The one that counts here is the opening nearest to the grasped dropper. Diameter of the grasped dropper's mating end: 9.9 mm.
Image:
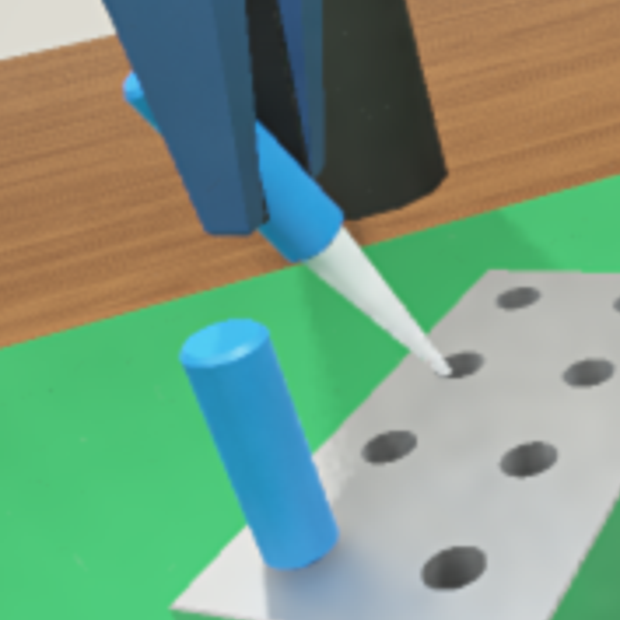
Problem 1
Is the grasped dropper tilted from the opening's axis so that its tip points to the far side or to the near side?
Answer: far side
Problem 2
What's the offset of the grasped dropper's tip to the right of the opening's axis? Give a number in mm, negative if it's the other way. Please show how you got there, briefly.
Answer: Tip at (446,372), opening at (459,365)
Gap along the axis ≈ 0.6 mm
Pushed straight in, it lands at (446,374)
Its miss has a component of 14.9 px left
Scale that way ≈ 5.05 px/mm
Offset = 14.9 / 5.05 = 3.0 mm
Final answer: -3.0
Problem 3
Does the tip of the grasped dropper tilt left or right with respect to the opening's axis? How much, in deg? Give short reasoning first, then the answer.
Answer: Tip at (446,372)
50 mm back along its center line: (277,197)
If it were straight, that would be at (380,133)
The difference has a component of 115.4 px left
At about 5.87 px/mm, that's 115.4 / 5.87 = 19.7 mm
Its upper end leans asin(19.7 / 50) = 23° that way, so its tip points right
Final answer: 23 degrees right
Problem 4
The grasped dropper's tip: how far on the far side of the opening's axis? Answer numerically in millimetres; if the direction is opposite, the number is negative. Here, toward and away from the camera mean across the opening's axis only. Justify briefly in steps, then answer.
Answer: Tip at (446,372), opening at (459,365)
Gap along the axis ≈ 0.6 mm
Pushed straight in, it lands at (446,374)
Its miss has a component of 5.9 px to the near side
Scale that way ≈ 2.39 px/mm
Offset = 5.9 / 2.39 = 2.5 mm
Final answer: -2.5
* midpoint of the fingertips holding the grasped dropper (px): (270,203)
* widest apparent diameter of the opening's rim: 52 px
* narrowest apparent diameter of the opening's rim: 24 px
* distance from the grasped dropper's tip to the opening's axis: 3.9 mm
